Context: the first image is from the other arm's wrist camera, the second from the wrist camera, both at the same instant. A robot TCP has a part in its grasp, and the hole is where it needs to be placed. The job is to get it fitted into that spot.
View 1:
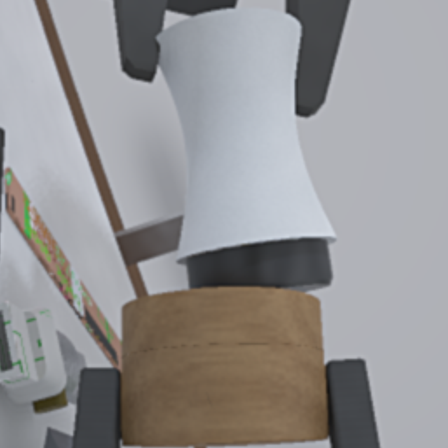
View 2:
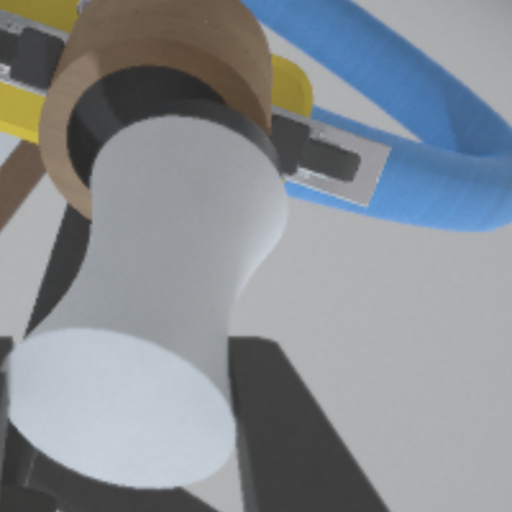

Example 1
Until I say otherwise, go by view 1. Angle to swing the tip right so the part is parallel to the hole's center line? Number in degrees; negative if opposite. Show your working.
Tip at (262, 295)
30 mm back along its center line: (240, 133)
If it were straight, that would be at (254, 139)
The difference has a component of 14.6 px left
At about 5.33 px/mm, that's 14.6 / 5.33 = 2.7 mm
Its back end leans asin(2.7 / 30) = 5° that way, so its tip points right
So: -5

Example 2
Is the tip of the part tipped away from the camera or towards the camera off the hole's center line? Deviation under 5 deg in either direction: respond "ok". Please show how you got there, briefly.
Tip at (262, 295)
30 mm back along its center line: (240, 133)
If it were straight, that would be at (254, 139)
The difference has a component of 9.0 px towards the camera
At about 2.13 px/mm, that's 9.0 / 2.13 = 4.2 mm
Its back end leans asin(4.2 / 30) = 8° that way, so its tip points away from the camera
So: away

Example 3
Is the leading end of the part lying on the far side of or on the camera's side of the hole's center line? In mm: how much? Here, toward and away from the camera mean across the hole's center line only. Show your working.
View 1: tip at (262, 295), hole at (221, 308)
View 2: tip at (198, 167), hole at (152, 145)
Let g be the gap along the axis, d the offset away from view 1's camera, and s the offset to the right in view 1
s ≈ 7.5 mm
In view 1 it looks 2.1 mm out along the axis: 0.98 g - 0.19 d + 0.01 s = 2.1
In view 2 it looks 1.9 mm out along the axis: 0.52 g - 0.84 d + 0.16 s = 1.9
Solving: g = 2.2 mm, d = 0.5 mm
So: 0.5 mm to the far side

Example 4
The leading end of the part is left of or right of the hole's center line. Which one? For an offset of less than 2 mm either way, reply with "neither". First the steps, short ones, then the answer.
Tip at (262, 295), hole at (221, 308)
Gap along the axis ≈ 2.2 mm
Pushed straight in, it lands at (263, 307)
Its miss has a component of 42.4 px right
Scale that way ≈ 5.68 px/mm
Offset = 42.4 / 5.68 = 7.5 mm
So: right
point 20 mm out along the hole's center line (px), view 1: (217, 201)
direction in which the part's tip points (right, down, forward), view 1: [0.12, 0.95, -0.28]
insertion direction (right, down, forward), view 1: [0.03, 0.91, -0.41]
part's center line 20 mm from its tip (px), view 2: (168, 255)
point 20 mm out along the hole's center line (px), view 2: (137, 221)
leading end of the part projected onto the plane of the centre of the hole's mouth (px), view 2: (199, 160)
